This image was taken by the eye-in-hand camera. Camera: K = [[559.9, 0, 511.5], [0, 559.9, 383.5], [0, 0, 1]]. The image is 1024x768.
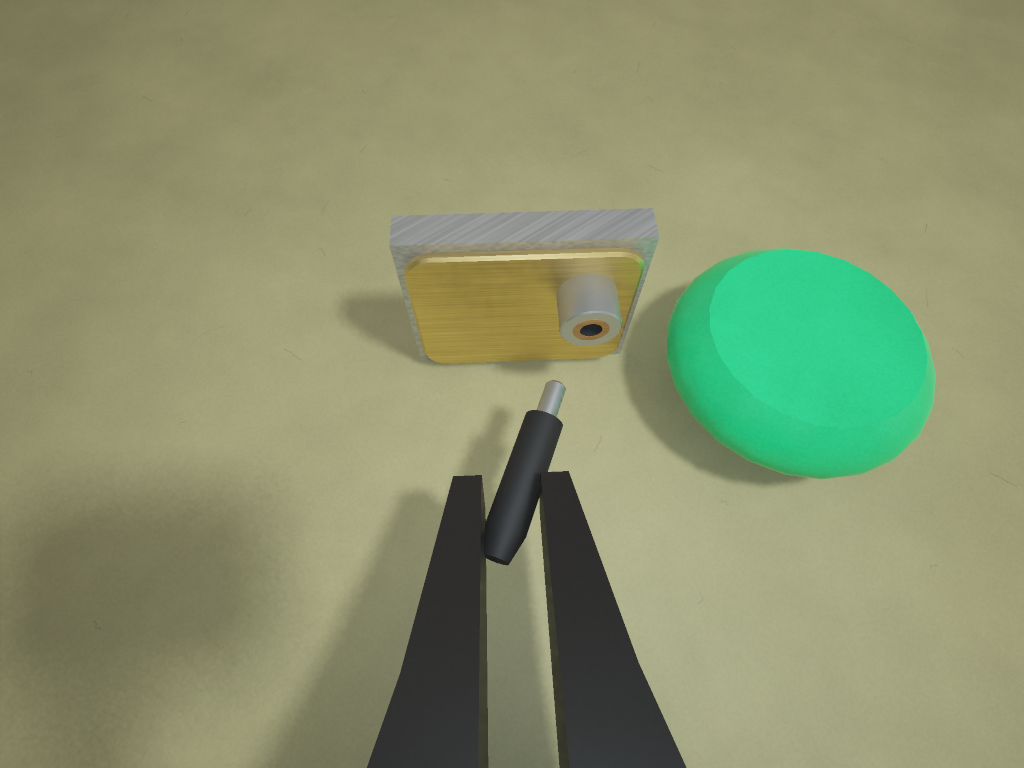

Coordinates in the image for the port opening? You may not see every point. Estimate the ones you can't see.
(591, 330)

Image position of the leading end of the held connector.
(556, 384)

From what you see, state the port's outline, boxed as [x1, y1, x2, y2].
[579, 323, 602, 336]

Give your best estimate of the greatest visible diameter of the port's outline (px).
23 px

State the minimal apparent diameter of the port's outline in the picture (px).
12 px

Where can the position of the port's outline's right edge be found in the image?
(602, 328)

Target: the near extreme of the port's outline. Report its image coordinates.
(590, 324)

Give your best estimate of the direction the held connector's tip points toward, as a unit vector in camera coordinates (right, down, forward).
[0.33, -0.83, 0.45]

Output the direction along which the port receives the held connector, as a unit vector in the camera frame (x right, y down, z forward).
[-0.04, -0.88, 0.47]

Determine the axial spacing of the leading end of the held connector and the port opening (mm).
11.7 mm

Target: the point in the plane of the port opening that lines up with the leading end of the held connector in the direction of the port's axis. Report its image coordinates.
(553, 346)

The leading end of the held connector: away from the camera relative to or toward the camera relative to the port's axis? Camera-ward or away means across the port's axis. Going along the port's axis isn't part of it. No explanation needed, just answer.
Away

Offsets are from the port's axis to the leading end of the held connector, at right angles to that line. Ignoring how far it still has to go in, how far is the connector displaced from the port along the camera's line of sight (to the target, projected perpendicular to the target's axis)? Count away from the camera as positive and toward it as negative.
+5.7 mm

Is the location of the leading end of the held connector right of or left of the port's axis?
Left

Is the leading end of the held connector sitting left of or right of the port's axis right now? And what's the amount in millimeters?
Left, 10.4 mm

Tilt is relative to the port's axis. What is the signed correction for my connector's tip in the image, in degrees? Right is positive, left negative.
-21°

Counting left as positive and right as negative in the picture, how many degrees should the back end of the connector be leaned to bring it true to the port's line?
-21°

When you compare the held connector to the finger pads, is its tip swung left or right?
Right

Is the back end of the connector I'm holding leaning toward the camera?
Yes.
